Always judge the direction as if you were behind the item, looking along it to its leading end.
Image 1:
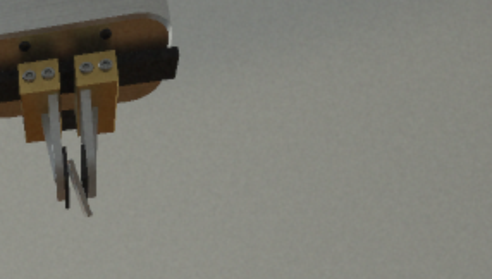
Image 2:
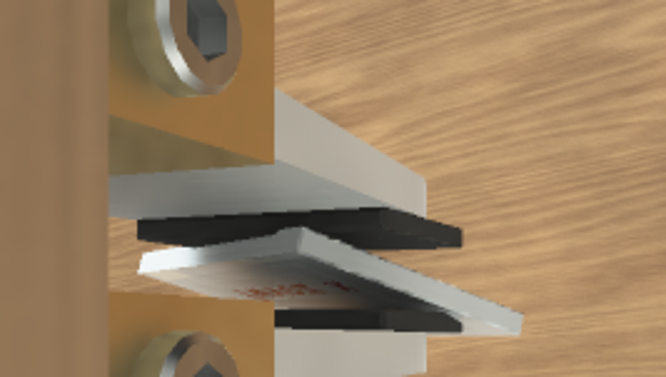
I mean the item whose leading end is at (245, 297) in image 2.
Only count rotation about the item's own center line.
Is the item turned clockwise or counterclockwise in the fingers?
clockwise
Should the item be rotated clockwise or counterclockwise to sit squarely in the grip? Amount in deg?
counterclockwise, 15°
